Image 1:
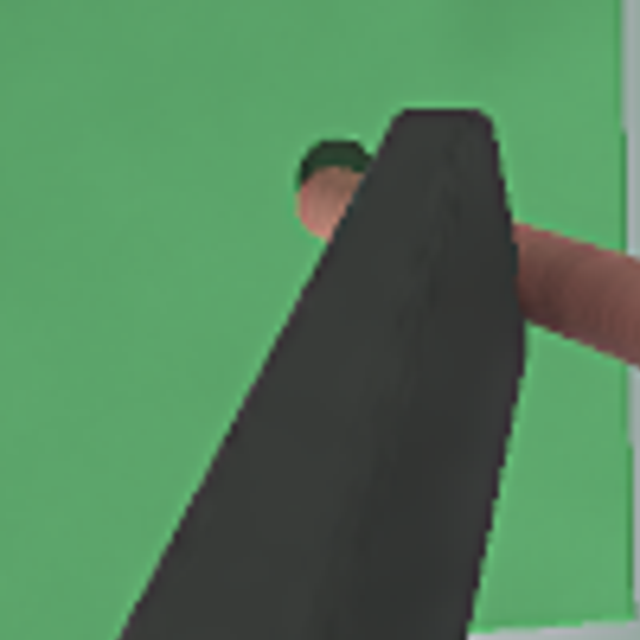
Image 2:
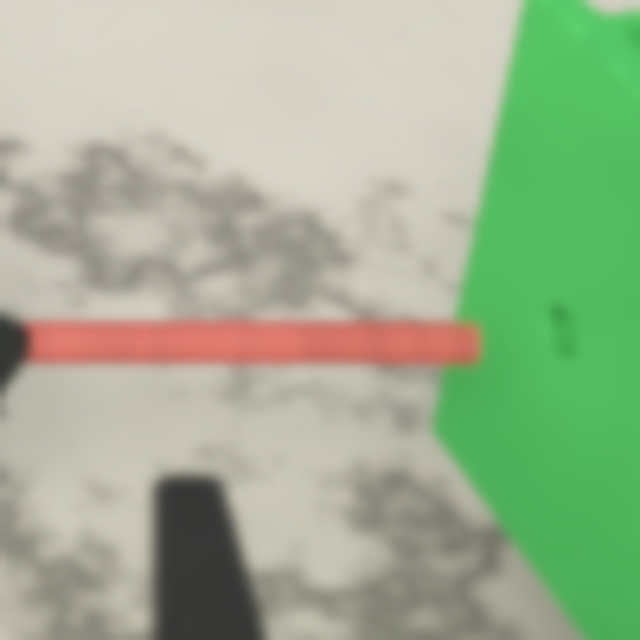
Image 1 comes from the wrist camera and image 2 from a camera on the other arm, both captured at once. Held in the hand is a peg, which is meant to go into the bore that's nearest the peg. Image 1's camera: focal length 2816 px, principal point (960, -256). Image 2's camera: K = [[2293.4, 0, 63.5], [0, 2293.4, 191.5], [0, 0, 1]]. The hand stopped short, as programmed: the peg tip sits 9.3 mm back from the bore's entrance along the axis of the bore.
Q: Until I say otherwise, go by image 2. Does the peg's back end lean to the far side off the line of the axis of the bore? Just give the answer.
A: Yes
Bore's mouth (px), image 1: (338, 178)
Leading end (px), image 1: (332, 202)
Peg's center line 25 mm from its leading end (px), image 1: (445, 243)
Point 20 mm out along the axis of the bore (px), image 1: (325, 207)
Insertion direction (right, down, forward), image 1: [-0.18, 0.07, 0.98]
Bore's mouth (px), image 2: (561, 333)
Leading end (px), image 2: (473, 344)
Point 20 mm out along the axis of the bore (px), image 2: (365, 368)
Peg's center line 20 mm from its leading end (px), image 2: (255, 343)
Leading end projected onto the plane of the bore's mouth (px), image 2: (562, 327)
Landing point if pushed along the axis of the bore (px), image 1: (338, 189)
